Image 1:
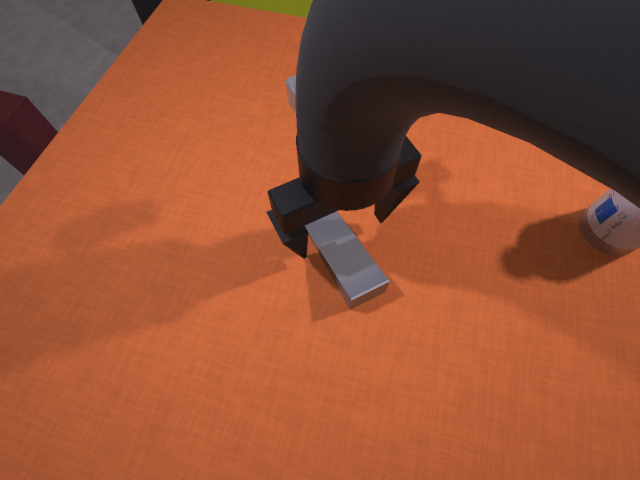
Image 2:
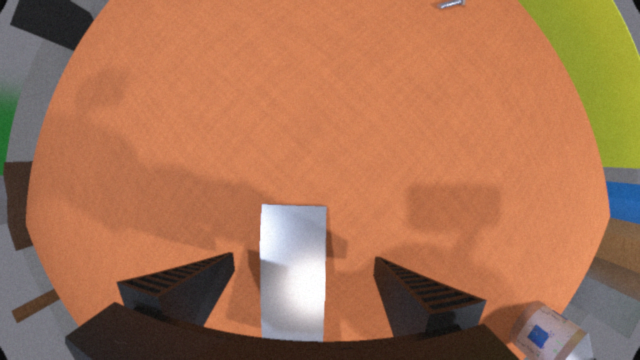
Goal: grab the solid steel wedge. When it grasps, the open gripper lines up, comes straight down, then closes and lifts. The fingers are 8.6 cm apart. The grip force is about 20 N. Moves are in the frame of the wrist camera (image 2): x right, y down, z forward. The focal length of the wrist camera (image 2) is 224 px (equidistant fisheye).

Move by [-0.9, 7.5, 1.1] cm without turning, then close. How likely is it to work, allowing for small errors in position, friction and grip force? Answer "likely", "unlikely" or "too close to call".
too close to call

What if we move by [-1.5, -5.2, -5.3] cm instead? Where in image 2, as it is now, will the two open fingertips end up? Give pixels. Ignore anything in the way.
[150, 177] and [372, 181]

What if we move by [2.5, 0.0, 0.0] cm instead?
[273, 264] and [412, 263]
